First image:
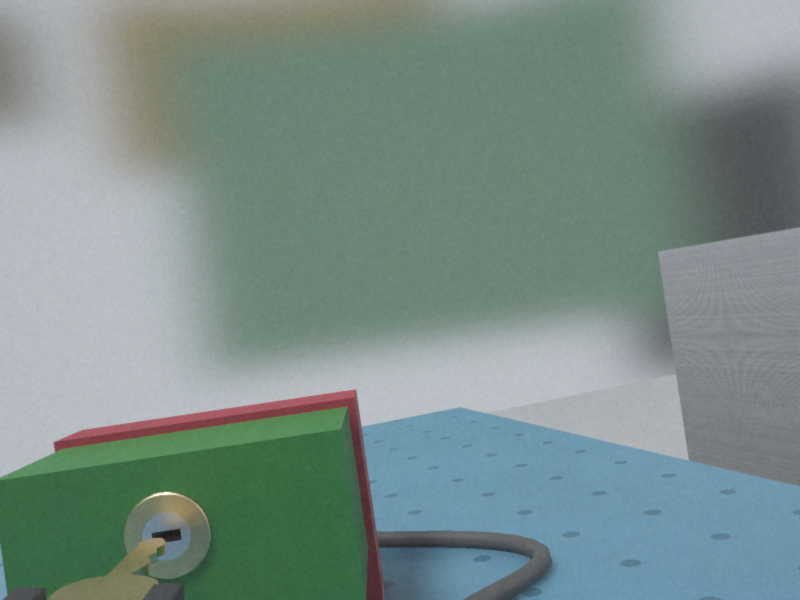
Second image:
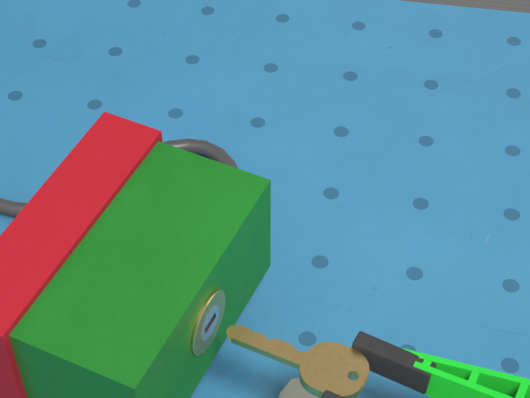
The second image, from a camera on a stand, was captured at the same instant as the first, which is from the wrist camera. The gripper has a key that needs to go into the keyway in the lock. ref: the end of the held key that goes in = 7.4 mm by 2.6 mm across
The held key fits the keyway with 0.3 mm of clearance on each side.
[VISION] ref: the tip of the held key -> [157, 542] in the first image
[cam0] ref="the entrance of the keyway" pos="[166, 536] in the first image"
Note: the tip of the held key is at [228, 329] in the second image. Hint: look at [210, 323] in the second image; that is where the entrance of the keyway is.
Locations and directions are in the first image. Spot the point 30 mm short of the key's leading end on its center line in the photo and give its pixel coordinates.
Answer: [119, 584]

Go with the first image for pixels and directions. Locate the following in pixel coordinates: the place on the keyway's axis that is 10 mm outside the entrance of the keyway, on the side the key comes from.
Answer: [156, 548]

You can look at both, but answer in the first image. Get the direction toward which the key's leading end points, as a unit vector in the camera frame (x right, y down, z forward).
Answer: [-0.03, 0.01, 1.00]

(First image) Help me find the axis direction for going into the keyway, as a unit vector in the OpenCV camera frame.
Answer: [-0.03, 0.01, 1.00]

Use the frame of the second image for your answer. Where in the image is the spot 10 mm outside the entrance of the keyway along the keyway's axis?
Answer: [235, 333]

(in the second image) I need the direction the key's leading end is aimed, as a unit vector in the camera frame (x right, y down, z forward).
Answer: [-0.90, -0.32, 0.29]

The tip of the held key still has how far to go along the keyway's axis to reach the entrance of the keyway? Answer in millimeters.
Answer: 7.2 mm

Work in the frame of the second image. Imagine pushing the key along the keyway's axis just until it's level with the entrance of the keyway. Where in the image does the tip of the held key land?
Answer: [209, 322]

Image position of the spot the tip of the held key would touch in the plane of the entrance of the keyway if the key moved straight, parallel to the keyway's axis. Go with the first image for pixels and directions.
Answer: [165, 534]

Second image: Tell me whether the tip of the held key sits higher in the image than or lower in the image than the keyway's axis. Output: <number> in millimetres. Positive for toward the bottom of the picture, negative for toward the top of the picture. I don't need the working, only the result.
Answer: -0.1
